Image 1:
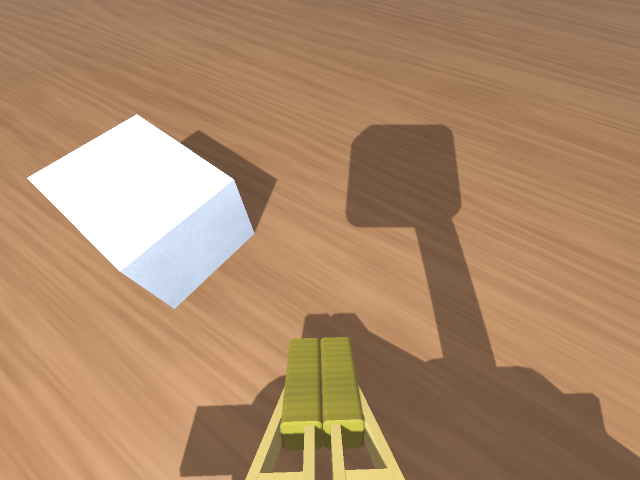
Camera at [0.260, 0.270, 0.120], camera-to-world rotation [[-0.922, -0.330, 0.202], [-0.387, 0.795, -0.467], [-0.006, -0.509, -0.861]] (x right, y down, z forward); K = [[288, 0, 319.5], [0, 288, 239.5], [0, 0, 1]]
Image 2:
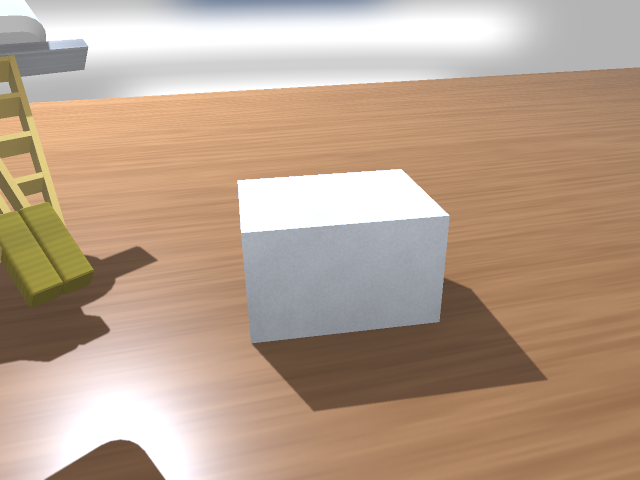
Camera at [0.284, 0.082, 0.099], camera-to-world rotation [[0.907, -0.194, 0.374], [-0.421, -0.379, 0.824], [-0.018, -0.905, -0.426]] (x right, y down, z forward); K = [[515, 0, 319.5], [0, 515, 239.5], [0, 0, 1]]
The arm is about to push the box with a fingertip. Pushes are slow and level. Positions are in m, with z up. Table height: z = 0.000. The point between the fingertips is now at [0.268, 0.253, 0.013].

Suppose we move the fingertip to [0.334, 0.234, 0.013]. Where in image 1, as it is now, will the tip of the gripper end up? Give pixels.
[195, 243]

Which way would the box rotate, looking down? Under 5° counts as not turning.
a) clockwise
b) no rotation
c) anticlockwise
b
